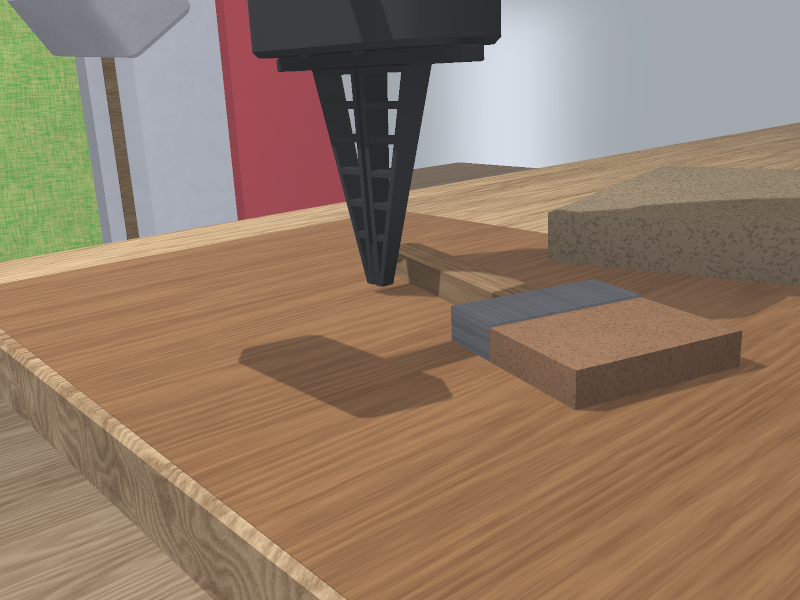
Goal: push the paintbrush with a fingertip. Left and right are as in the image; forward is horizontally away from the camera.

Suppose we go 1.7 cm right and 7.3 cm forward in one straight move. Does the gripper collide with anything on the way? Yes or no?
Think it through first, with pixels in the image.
Path of the gripper's tip: (380, 283) to (415, 246)
Height above the table: 0.4 cm to 0.4 cm
After 2.1 cm, a finger hits the paintbrush at (406, 256).
Answer: Yes
